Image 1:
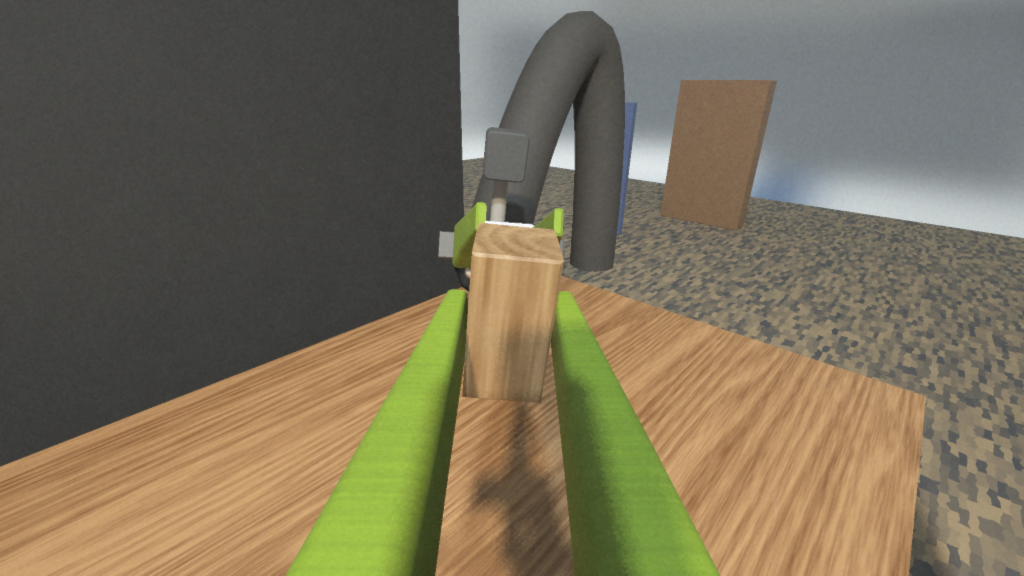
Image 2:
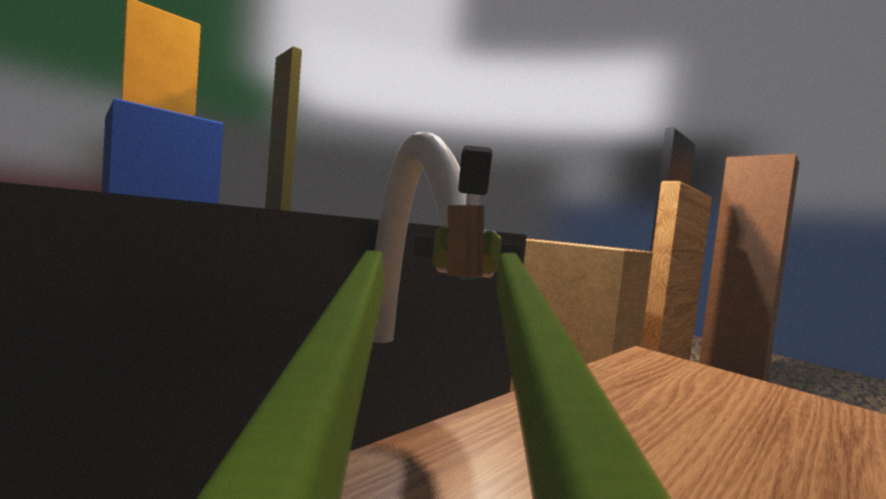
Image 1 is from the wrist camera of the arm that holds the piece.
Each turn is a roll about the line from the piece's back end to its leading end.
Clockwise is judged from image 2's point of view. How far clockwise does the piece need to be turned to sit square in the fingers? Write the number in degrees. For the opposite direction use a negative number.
5
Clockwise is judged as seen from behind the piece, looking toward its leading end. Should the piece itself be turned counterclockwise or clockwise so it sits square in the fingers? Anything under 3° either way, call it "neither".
Counterclockwise
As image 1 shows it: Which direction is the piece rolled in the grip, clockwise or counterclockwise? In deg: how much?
Clockwise, 5°
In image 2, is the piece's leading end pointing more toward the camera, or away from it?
Toward
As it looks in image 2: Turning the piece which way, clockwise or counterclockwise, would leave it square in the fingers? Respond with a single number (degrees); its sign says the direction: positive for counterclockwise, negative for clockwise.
-5
